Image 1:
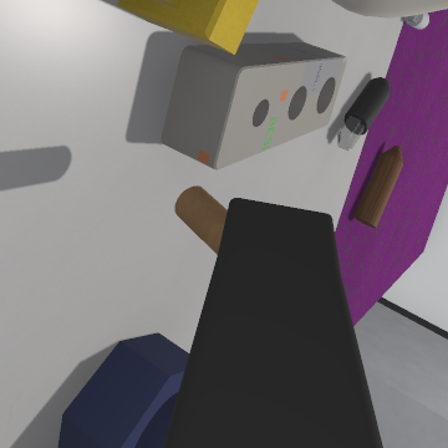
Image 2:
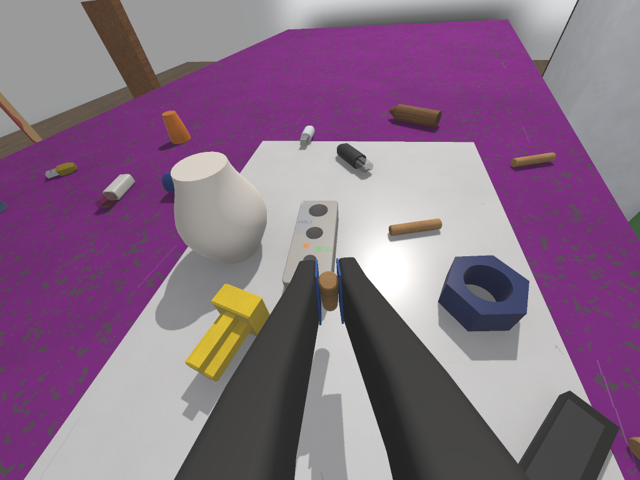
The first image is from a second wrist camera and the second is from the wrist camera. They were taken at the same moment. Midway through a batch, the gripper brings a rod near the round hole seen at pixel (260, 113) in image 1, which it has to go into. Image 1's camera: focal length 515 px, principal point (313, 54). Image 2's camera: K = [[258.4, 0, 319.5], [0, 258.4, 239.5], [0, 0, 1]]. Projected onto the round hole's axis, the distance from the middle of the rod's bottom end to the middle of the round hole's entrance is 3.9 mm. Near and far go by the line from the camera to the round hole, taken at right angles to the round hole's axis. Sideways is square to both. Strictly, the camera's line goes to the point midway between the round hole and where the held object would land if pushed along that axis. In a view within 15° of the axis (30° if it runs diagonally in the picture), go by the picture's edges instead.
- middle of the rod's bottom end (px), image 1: (188, 199)
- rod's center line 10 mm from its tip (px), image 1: (212, 222)
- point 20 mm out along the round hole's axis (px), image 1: (319, 137)
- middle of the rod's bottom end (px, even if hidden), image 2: (330, 303)
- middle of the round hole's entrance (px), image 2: (309, 260)
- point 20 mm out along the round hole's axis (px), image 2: (306, 238)
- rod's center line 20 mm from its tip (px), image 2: (329, 293)
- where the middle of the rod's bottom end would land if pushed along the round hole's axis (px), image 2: (330, 307)
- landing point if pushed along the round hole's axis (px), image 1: (175, 193)
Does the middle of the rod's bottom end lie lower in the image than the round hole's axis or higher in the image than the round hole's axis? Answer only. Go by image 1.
lower
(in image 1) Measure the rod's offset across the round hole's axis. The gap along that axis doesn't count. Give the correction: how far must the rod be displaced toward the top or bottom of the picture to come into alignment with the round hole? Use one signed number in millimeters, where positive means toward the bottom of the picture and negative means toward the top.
-28 mm
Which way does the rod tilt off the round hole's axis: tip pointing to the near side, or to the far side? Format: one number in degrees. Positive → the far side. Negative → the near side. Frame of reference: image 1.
13
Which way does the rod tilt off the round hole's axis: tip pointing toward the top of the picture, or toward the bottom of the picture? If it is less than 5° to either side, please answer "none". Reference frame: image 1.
up
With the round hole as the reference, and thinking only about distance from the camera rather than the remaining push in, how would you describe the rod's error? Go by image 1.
Closer to the camera than the target
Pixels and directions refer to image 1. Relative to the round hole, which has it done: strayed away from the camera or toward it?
toward
